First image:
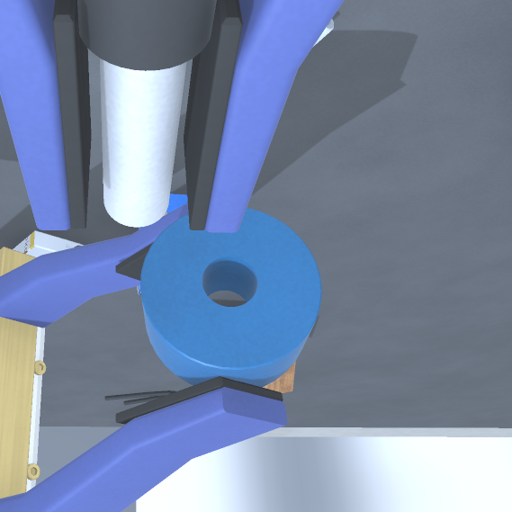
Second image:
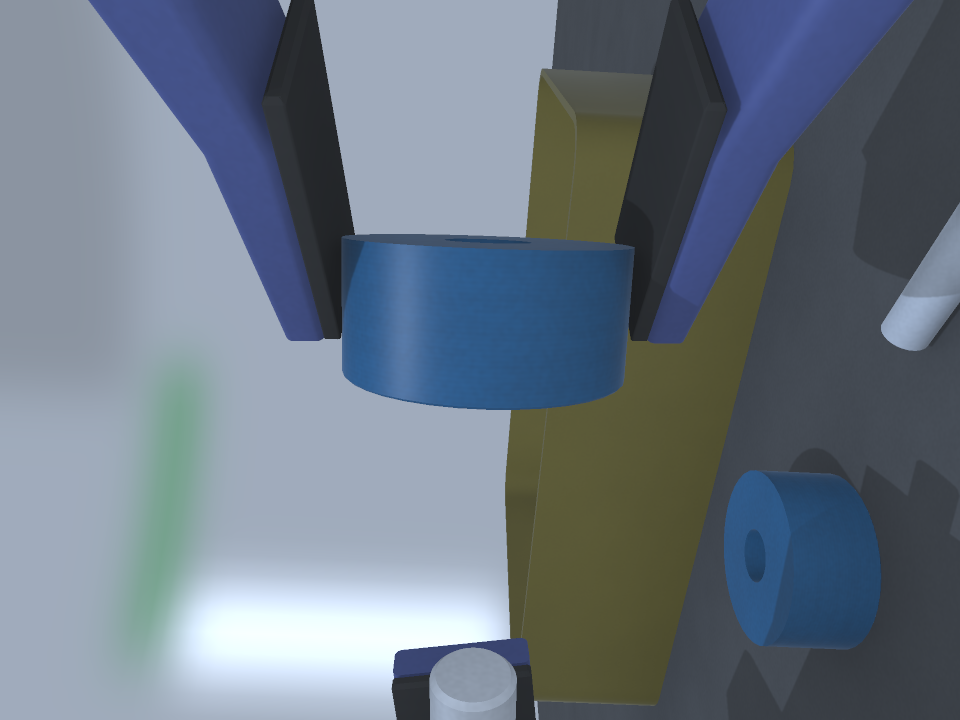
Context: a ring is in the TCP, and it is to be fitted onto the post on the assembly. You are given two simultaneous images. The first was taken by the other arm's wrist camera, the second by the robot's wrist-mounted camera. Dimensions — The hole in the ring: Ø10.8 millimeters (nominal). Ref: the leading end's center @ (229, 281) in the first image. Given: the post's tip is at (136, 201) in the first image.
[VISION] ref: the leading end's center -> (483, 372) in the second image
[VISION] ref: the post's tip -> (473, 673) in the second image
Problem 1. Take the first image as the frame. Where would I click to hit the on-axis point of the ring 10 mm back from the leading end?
(226, 301)
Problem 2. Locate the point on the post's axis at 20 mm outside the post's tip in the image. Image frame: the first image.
(133, 263)
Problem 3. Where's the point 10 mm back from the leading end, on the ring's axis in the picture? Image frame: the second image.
(486, 293)
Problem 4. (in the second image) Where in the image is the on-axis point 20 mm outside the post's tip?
(474, 519)
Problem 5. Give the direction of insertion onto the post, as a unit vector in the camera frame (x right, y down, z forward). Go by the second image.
[-0.01, 0.95, 0.31]
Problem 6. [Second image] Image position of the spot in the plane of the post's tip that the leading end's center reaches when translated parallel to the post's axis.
(481, 574)
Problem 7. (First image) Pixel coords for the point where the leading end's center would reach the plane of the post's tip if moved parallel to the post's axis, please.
(259, 195)
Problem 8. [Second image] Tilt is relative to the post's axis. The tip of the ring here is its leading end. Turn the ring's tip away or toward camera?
away
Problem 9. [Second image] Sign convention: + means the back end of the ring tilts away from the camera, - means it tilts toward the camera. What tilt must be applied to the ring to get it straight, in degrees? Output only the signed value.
-5.5
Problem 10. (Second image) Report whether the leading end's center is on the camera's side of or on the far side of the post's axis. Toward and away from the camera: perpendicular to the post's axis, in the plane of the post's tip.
far side
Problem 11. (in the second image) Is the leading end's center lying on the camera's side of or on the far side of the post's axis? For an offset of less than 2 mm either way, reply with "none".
far side
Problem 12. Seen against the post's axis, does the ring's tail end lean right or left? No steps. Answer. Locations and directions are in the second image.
right
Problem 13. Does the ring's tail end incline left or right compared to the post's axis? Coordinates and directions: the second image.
right
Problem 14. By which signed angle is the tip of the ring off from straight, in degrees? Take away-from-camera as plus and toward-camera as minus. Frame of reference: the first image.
-2.8°
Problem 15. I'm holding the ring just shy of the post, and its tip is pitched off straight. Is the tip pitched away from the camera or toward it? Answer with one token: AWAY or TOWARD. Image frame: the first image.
TOWARD
